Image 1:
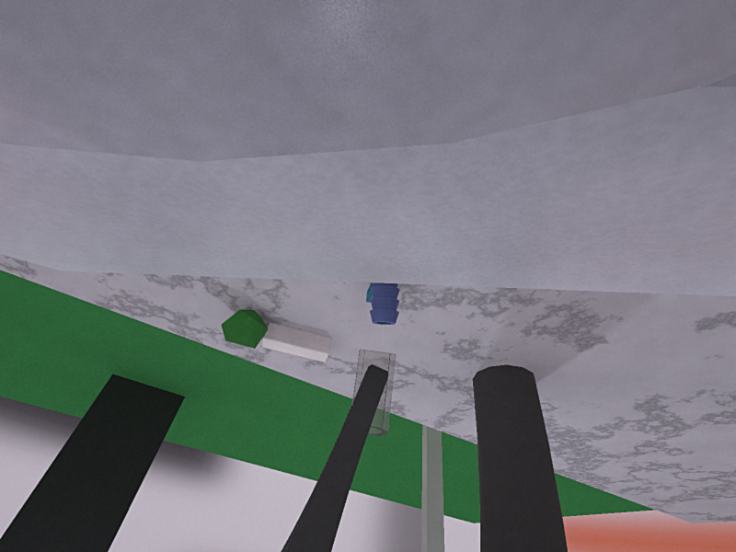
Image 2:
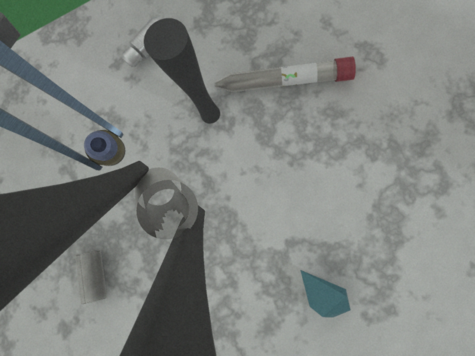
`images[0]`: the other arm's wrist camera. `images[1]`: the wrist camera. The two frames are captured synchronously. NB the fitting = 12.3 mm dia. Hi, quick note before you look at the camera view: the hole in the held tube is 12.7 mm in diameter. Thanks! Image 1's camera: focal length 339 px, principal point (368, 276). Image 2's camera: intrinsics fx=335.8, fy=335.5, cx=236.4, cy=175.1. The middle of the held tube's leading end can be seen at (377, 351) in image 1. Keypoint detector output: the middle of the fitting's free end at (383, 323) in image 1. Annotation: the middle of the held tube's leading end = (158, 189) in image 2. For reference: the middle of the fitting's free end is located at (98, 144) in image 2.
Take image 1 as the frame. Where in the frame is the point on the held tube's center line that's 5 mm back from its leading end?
(376, 362)

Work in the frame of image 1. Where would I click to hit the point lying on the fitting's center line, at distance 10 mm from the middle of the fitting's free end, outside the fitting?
(382, 347)

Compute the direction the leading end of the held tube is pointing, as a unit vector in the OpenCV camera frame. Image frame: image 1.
[0.12, -0.97, 0.20]

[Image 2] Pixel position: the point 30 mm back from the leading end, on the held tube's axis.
(166, 205)

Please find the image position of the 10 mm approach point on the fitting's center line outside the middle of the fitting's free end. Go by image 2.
(95, 143)

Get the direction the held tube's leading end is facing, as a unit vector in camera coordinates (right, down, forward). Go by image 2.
[-0.30, -0.13, 0.95]

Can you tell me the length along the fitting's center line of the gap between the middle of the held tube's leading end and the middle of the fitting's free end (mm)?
9.6 mm

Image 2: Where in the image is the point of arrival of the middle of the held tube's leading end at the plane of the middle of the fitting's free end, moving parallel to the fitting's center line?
(157, 188)

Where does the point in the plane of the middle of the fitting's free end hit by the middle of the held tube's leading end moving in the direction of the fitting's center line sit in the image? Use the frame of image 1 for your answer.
(378, 331)

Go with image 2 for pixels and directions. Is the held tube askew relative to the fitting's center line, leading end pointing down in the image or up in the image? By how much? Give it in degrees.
Up, 6°

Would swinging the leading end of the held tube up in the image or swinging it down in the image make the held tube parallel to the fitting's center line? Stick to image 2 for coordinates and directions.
Down

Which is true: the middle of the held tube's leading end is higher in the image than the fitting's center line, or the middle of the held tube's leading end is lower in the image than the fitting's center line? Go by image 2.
Lower

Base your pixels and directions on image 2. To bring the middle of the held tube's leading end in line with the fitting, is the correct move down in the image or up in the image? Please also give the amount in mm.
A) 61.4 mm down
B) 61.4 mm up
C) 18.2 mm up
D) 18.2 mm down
C

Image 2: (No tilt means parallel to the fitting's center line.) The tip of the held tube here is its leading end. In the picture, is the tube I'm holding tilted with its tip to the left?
Yes

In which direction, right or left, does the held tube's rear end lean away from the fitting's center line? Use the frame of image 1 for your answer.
Left
